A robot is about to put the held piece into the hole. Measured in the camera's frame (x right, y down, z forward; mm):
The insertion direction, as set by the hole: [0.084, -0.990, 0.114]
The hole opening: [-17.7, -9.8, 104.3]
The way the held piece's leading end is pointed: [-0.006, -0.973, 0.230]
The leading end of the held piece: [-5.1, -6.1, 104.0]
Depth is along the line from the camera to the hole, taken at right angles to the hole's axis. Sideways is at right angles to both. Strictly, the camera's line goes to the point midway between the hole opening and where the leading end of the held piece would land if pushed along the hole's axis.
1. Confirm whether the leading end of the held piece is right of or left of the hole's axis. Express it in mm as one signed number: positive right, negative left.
13
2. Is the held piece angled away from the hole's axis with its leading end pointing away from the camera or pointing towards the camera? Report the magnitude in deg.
7.4 degrees away
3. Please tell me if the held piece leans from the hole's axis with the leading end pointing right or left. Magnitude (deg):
4.2 degrees left
